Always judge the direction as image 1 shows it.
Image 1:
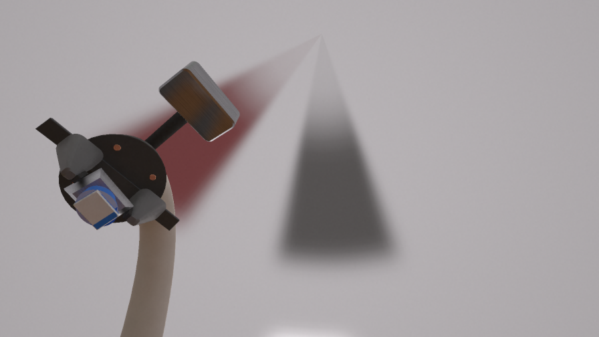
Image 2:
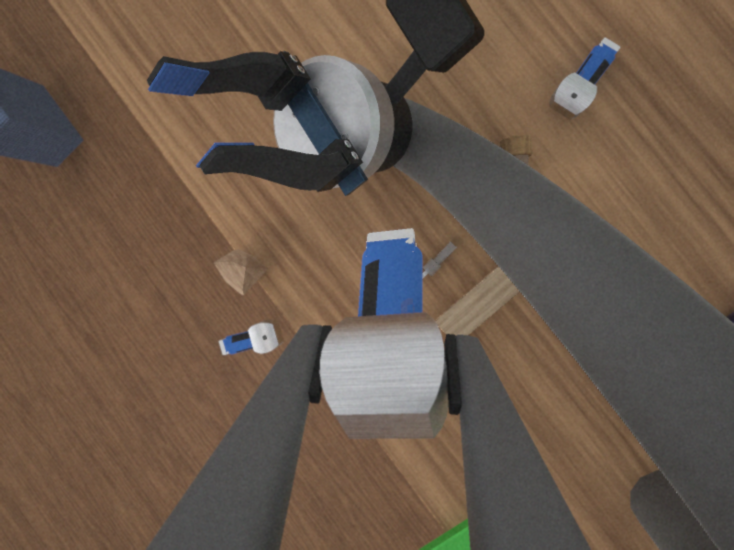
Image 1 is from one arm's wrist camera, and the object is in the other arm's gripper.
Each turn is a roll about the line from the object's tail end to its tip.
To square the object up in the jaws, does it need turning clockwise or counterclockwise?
counterclockwise

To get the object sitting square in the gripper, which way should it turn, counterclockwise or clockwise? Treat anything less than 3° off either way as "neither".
counterclockwise

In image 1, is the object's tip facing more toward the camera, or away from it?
toward
